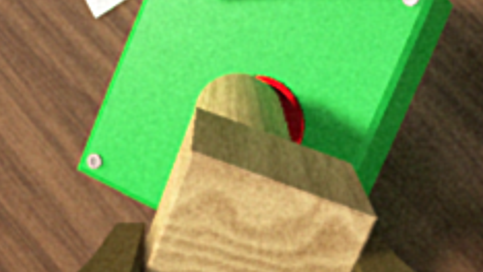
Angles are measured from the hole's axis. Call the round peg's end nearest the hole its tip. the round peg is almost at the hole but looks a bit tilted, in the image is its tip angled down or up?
its tip is angled up.
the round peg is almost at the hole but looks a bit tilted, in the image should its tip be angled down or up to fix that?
its tip should be angled down.
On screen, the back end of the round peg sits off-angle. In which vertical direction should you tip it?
Up
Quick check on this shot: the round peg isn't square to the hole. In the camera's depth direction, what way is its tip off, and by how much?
Away from the camera, 17.6°
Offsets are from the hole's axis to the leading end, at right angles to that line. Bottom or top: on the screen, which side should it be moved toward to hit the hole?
bottom
